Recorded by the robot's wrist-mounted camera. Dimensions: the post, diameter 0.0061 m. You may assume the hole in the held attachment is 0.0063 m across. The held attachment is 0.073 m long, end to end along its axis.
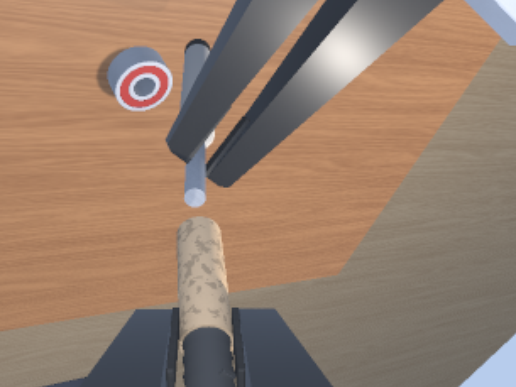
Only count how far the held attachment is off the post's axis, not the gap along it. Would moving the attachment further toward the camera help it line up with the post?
Yes
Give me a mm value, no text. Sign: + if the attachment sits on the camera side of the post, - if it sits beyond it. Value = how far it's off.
-1.0
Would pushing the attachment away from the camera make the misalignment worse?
Yes
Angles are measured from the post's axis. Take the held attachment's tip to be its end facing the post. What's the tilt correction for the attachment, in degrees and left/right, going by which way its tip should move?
3° right
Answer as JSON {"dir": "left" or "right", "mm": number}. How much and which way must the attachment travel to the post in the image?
{"dir": "left", "mm": 1.2}
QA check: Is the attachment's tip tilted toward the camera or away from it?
The tip is tilted 2° toward the camera.
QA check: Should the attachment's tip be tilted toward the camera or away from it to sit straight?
The tip should be tilted 2° away from the camera.
